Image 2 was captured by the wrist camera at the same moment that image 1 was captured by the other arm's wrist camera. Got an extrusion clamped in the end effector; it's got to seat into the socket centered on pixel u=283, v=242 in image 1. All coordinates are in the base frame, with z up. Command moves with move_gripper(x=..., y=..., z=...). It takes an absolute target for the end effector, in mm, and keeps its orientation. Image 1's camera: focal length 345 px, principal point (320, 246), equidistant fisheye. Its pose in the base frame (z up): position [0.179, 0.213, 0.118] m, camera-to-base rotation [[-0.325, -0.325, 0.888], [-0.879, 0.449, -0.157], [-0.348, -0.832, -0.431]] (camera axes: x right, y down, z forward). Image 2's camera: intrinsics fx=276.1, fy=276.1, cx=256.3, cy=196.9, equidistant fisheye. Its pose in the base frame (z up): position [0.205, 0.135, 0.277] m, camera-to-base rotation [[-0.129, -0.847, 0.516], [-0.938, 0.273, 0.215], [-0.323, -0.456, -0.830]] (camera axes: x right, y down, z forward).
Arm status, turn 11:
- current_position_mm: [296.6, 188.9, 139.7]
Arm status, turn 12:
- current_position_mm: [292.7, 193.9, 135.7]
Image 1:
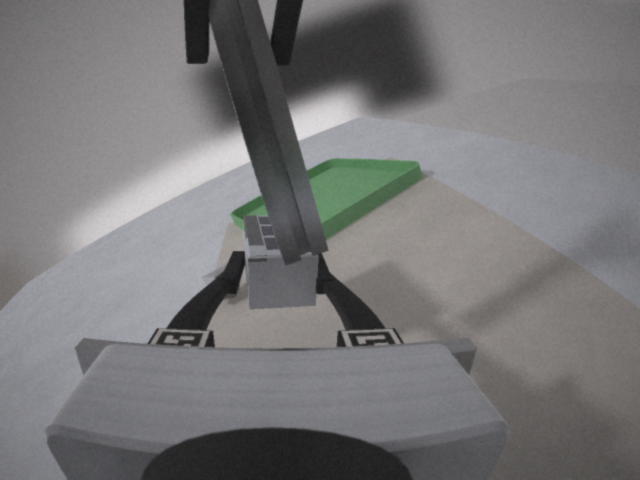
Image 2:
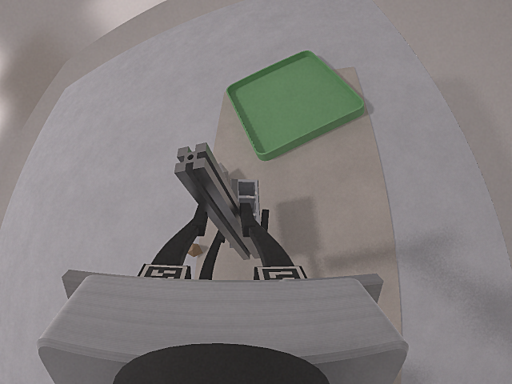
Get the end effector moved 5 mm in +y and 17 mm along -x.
move_gripper(x=275.7, y=198.9, z=135.7)
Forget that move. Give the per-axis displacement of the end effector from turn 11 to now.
[-3.9, 5.0, -4.0]
